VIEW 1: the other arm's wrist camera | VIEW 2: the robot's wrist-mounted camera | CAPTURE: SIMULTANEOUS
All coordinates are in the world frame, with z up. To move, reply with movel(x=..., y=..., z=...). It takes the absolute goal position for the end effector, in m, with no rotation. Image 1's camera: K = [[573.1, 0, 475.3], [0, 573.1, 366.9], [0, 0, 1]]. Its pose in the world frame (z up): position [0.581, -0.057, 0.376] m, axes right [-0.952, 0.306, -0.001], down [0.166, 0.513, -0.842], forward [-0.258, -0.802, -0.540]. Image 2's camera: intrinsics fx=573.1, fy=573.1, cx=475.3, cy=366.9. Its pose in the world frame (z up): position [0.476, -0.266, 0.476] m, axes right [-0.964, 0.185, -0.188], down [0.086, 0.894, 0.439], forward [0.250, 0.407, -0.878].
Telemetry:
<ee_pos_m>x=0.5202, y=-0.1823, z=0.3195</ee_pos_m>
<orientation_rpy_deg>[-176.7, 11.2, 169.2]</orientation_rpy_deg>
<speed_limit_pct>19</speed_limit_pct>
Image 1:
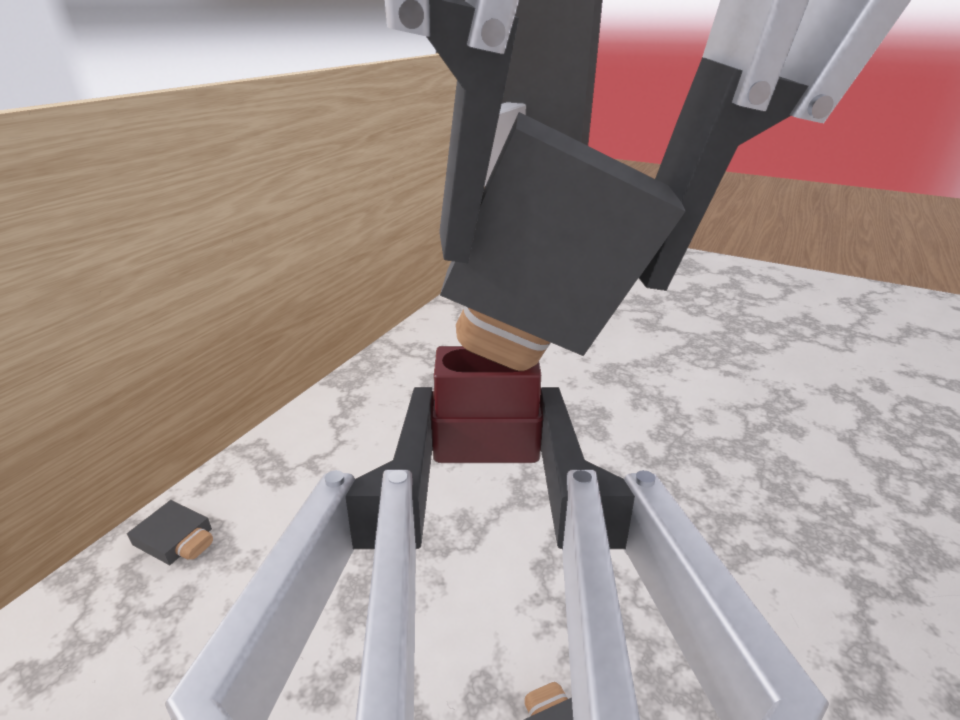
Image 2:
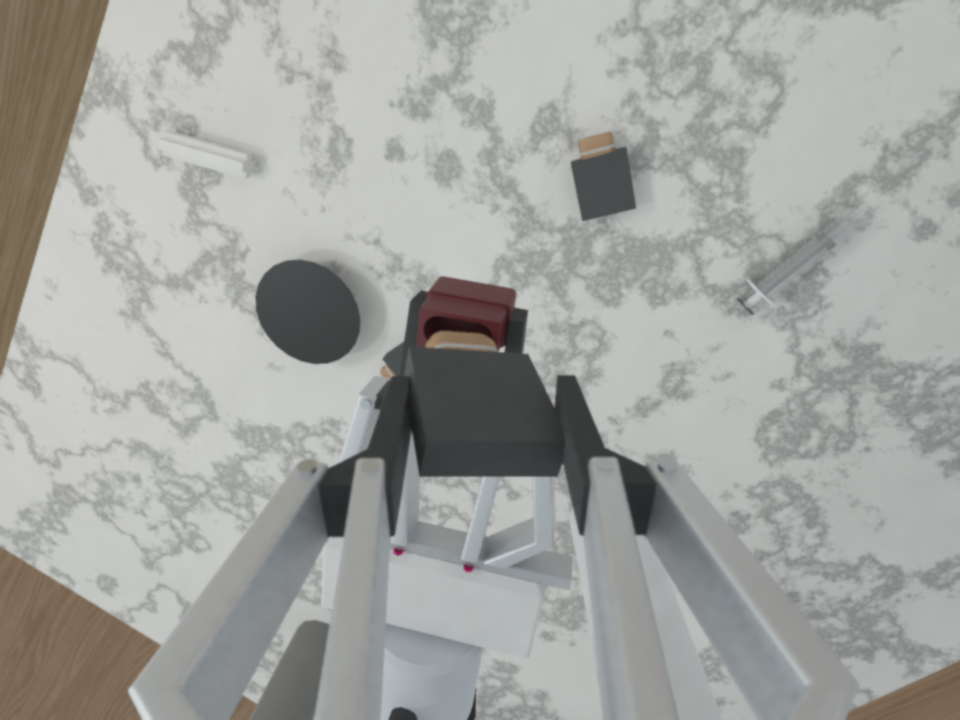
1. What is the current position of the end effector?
x=0.5202, y=-0.1823, z=0.3195
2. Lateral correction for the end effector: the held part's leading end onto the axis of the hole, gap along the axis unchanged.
movel(x=0.5214, y=-0.1843, z=0.3195)
